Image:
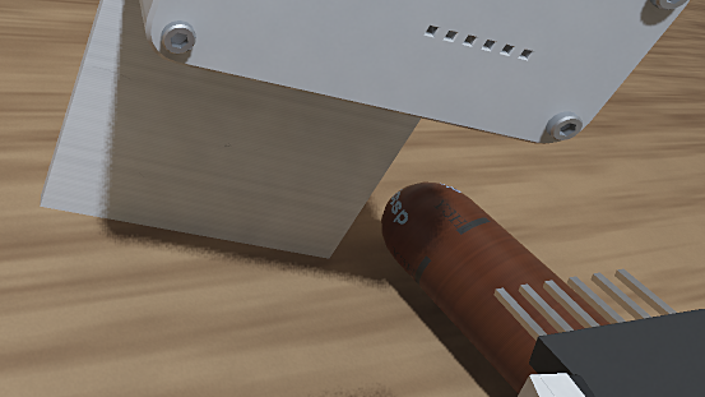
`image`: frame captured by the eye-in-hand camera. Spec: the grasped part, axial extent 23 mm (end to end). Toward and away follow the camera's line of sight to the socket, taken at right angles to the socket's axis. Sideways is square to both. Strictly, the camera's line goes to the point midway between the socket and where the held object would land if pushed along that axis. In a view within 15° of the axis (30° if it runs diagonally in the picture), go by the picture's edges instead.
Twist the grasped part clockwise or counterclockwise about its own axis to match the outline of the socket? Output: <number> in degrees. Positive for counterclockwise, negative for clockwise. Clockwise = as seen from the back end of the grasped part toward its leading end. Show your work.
Across its leading end, its midline runs from (494, 292) to (622, 271)
Matched to the socket, that would run from (502, 275) to (613, 287)
So it's rolled about 18° counterclockwise
So: -18

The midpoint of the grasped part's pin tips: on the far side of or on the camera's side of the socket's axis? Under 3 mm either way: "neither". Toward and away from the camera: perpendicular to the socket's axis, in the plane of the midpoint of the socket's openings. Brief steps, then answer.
Leading end at (559, 281), socket at (479, 43)
Gap along the axis ≈ 32.5 mm
Pushed straight in, it lands at (439, 130)
Its miss has a component of 49.2 px away from the camera
Scale that way ≈ 4.52 px/mm
Offset = 49.2 / 4.52 = 10.9 mm
So: Far side

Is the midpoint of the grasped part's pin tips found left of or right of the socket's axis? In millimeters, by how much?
Left, 13.9 mm

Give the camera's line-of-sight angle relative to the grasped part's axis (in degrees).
60°
